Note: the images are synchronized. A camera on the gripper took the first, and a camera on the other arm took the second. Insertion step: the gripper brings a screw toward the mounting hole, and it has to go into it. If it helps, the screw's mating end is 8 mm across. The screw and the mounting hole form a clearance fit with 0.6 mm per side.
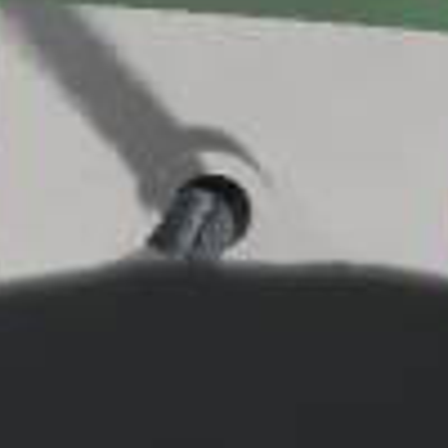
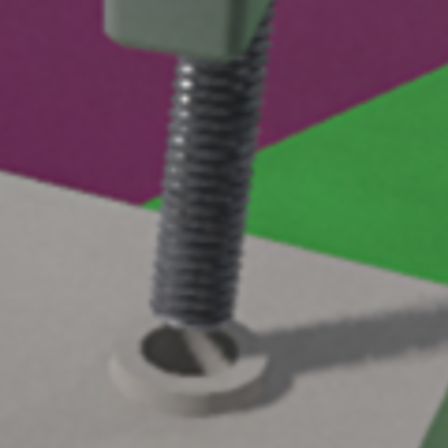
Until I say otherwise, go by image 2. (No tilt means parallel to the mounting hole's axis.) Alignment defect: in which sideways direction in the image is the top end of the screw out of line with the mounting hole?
Right

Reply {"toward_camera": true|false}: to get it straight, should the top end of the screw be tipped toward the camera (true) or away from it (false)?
{"toward_camera": true}
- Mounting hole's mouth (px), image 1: (212, 212)
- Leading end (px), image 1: (200, 223)
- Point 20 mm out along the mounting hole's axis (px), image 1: (204, 266)
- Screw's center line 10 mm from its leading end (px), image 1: (184, 249)
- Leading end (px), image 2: (191, 313)
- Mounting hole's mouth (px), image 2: (189, 349)
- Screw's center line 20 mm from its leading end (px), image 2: (217, 103)
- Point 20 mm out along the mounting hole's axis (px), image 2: (207, 151)
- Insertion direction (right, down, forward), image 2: [-0.09, 0.84, 0.54]
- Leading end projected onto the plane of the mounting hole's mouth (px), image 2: (189, 341)
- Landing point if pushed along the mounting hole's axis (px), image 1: (201, 215)

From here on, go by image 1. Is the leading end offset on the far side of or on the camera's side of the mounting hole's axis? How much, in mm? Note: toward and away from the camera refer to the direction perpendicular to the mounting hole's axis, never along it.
Far side, 1 mm
